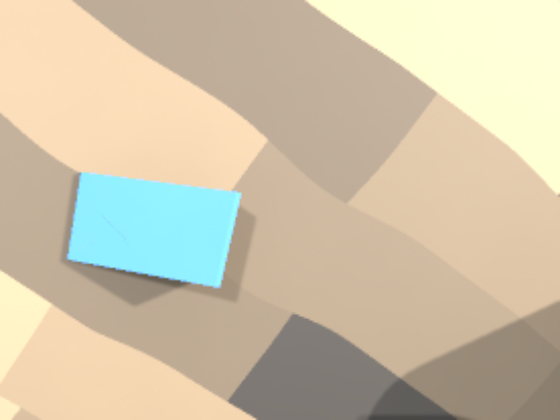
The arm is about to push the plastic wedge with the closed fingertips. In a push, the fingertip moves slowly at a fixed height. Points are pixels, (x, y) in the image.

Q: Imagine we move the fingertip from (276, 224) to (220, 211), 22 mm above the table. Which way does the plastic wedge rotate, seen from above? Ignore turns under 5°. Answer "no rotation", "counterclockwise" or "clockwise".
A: counterclockwise
